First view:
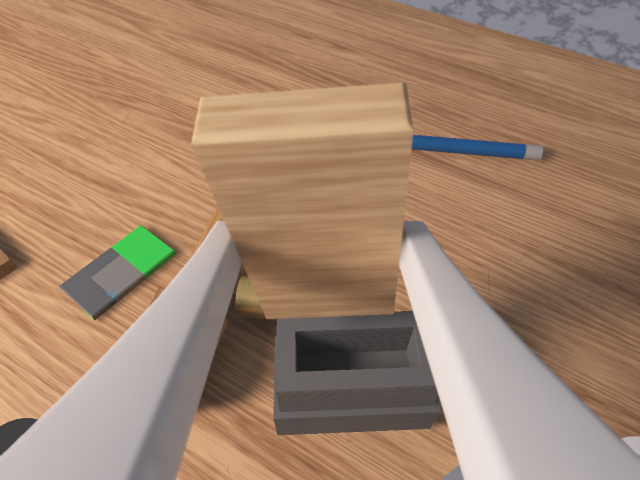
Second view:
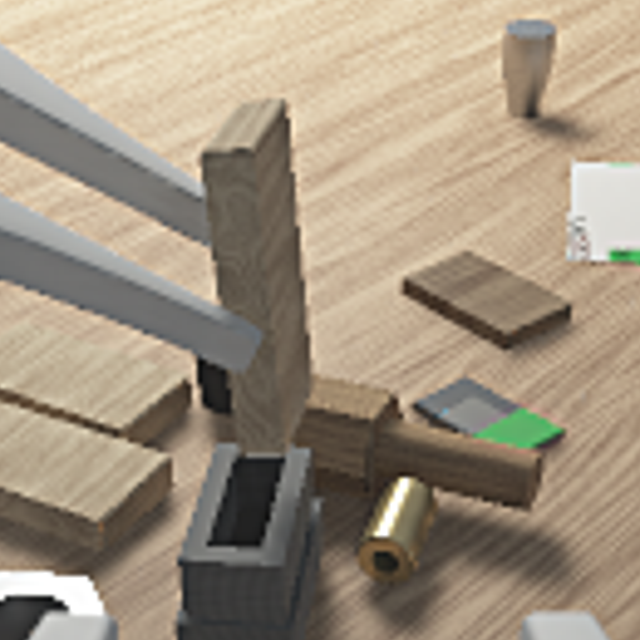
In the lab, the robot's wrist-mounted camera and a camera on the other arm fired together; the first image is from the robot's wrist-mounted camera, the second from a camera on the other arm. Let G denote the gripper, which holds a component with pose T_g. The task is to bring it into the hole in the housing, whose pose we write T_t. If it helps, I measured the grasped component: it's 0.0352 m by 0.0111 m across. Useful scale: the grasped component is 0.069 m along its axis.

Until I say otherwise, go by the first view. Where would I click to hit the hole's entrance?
[356, 348]

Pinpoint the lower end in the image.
[329, 299]

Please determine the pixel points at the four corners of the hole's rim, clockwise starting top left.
[295, 331], [414, 326], [421, 366], [295, 371]

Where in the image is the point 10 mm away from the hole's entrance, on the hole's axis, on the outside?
[358, 333]

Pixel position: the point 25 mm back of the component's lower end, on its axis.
[322, 253]

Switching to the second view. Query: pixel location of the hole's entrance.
[247, 500]

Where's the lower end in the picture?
[277, 421]

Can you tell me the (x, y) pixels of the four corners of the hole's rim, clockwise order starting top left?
[234, 455], [285, 459], [261, 549], [206, 545]

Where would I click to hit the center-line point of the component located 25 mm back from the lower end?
[267, 323]

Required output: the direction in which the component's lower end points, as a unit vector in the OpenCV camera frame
[0.08, 0.78, 0.62]

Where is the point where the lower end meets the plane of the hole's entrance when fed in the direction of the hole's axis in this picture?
[280, 483]

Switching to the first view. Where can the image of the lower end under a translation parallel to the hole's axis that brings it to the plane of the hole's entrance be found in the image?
[328, 329]

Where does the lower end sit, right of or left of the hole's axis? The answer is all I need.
left

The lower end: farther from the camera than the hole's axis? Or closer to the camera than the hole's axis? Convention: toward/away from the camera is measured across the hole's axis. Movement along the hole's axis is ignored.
farther

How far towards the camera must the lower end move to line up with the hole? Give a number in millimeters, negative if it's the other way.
6

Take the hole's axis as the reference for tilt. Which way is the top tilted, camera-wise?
Toward the camera.

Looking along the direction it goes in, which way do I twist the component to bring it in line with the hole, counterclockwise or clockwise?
Twist it 2° counterclockwise.

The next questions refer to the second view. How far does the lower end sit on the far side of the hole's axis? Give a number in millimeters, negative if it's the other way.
7

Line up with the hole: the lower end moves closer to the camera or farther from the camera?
closer
